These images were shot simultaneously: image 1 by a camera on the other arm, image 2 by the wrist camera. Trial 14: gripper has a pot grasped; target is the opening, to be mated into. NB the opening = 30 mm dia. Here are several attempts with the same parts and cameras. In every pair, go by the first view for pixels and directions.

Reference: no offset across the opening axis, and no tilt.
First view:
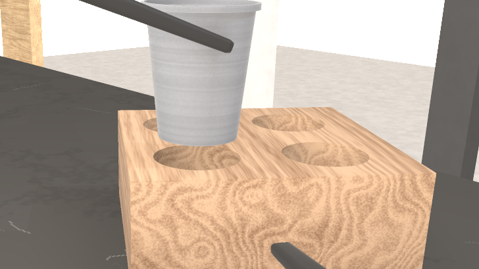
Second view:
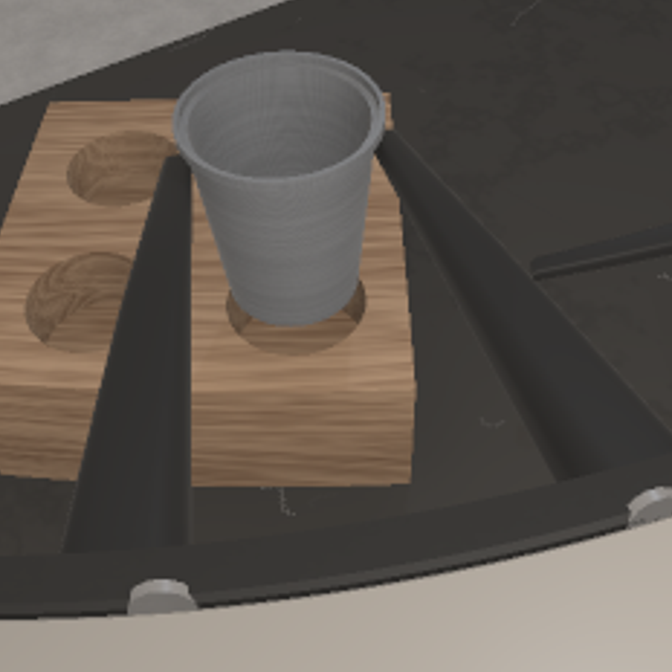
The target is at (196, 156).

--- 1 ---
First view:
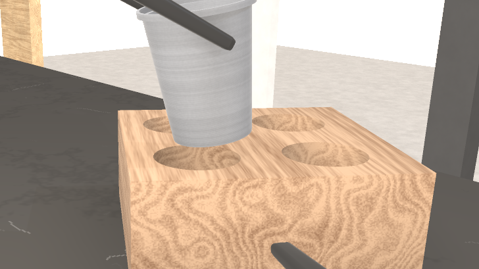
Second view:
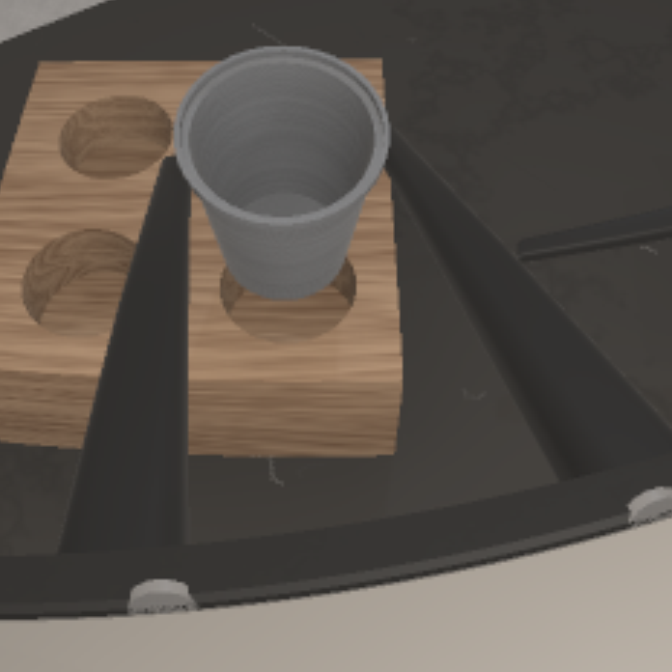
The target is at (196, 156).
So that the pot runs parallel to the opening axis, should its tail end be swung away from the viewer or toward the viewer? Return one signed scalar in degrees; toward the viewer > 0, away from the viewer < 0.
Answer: -4
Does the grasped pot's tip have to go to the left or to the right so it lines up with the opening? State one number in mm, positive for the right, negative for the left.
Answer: -5.1
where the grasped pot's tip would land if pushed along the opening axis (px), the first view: (211, 155)
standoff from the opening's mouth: 8.1 mm

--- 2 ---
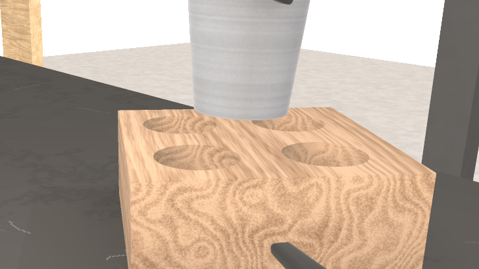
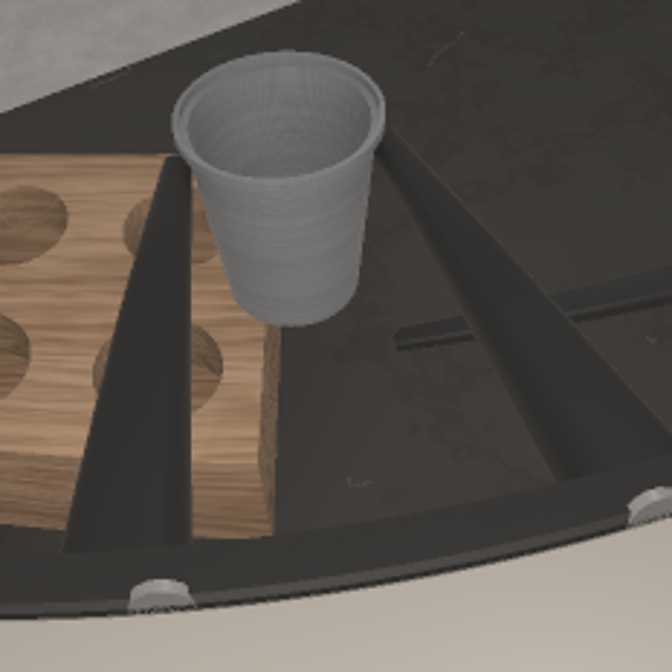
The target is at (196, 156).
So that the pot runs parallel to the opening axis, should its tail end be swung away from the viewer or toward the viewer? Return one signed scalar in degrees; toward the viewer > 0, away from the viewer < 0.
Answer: 1
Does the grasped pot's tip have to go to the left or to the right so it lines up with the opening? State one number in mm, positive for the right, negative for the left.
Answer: -13.0
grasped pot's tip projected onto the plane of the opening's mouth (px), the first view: (236, 187)
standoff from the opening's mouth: 23.7 mm

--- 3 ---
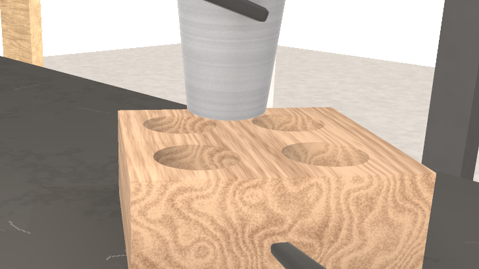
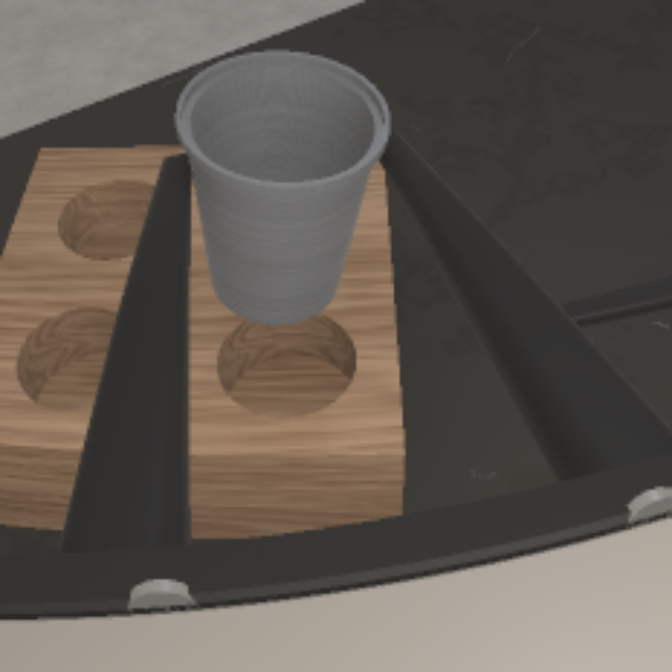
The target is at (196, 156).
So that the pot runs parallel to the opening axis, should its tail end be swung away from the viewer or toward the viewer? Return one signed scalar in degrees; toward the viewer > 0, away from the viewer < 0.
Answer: -6
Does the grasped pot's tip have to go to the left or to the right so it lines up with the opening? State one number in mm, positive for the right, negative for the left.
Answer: -9.4
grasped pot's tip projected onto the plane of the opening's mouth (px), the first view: (224, 154)
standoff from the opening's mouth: 16.9 mm

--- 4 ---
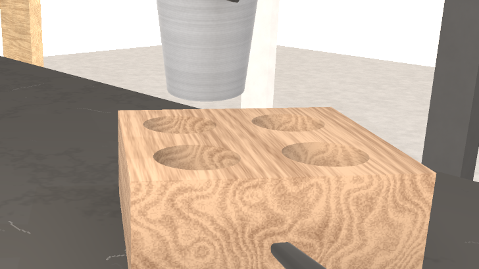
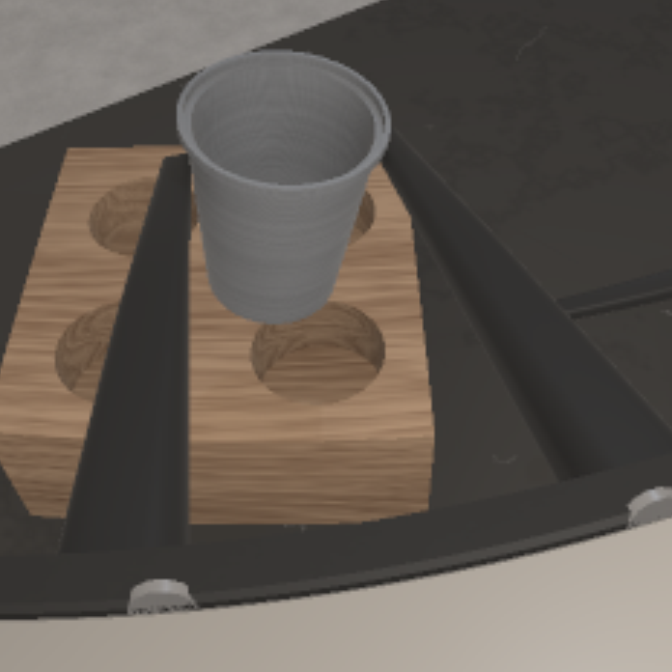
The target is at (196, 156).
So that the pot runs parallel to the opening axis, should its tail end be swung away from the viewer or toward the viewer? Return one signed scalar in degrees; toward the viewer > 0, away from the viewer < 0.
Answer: -8
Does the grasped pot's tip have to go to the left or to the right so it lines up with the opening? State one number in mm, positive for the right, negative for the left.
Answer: -2.3
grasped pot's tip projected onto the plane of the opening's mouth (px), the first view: (203, 149)
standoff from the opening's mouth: 21.9 mm
